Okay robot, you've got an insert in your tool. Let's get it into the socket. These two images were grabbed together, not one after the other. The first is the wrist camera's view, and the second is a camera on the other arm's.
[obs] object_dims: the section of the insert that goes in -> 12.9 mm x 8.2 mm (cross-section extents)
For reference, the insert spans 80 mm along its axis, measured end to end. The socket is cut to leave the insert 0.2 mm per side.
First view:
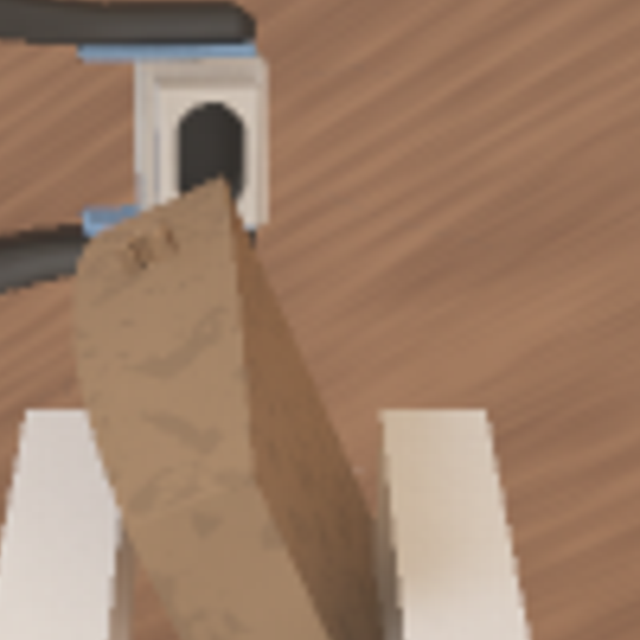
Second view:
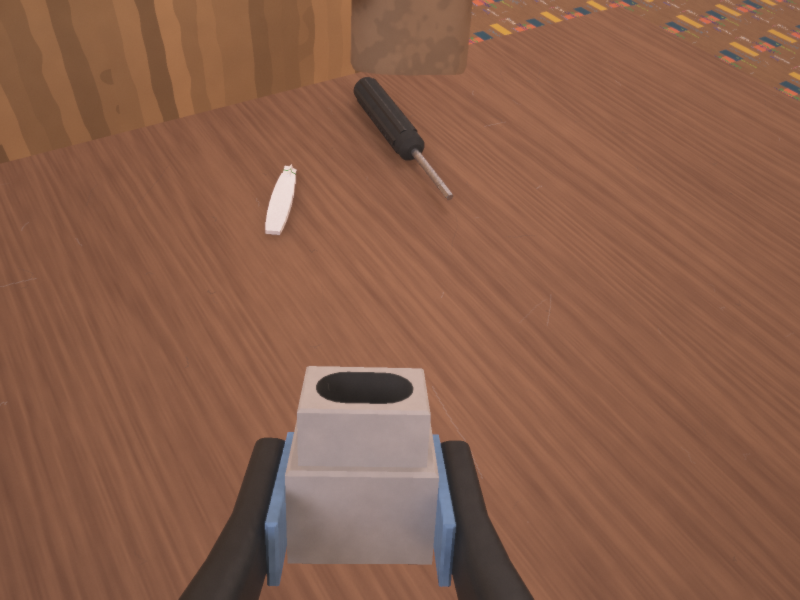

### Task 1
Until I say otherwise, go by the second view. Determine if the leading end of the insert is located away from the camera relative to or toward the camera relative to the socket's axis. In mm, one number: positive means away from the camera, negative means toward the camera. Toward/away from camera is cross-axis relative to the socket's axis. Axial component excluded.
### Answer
-2.8
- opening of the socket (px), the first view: (210, 158)
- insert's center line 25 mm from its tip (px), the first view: (229, 355)
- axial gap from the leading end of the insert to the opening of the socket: 40.6 mm
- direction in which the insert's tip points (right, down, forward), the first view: [-0.04, -0.35, 0.94]
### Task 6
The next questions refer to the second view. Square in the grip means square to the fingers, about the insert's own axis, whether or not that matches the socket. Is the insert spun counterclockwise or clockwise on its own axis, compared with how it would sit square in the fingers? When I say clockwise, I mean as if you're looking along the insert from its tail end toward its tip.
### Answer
counterclockwise
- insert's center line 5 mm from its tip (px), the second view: (411, 19)
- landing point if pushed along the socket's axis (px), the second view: (393, 398)
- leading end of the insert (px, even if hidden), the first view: (222, 278)
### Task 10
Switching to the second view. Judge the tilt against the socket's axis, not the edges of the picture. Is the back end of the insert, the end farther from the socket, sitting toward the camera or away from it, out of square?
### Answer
Toward the camera
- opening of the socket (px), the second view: (364, 387)
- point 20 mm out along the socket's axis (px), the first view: (228, 194)
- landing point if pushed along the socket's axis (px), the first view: (187, 191)
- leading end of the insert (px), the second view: (409, 70)
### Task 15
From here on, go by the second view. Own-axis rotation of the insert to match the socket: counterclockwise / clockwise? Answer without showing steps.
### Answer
clockwise
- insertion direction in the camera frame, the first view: [-0.12, -0.34, 0.93]
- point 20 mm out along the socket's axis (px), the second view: (368, 245)
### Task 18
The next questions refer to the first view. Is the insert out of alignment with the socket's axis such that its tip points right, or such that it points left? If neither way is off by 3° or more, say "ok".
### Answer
right
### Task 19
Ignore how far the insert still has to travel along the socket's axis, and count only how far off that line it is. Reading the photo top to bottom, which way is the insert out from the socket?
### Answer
Toward the bottom
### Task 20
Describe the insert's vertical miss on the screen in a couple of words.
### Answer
Too far down
